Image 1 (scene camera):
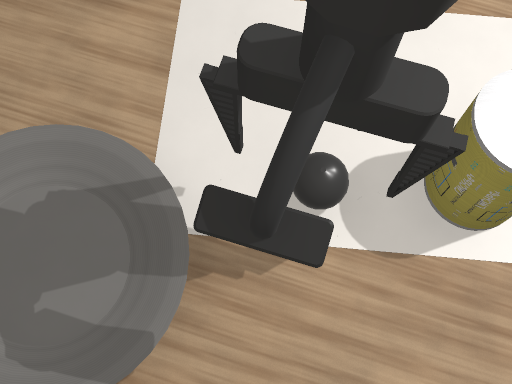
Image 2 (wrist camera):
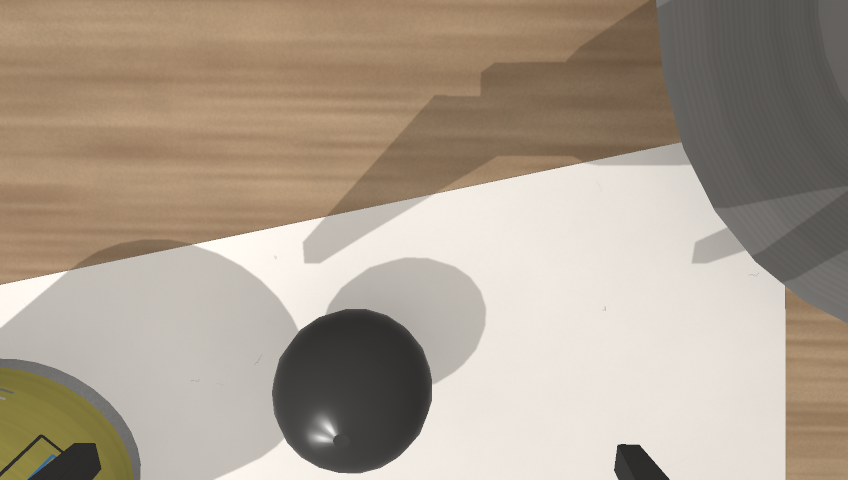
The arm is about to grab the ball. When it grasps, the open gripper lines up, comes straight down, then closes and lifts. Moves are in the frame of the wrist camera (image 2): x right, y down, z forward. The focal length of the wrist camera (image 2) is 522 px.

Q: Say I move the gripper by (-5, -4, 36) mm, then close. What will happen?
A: It's held firmly, and lifts cleanly.

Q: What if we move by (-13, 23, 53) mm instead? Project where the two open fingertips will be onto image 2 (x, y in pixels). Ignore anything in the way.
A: (167, 458) and (507, 459)

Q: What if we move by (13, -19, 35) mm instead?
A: (229, 328) and (614, 328)
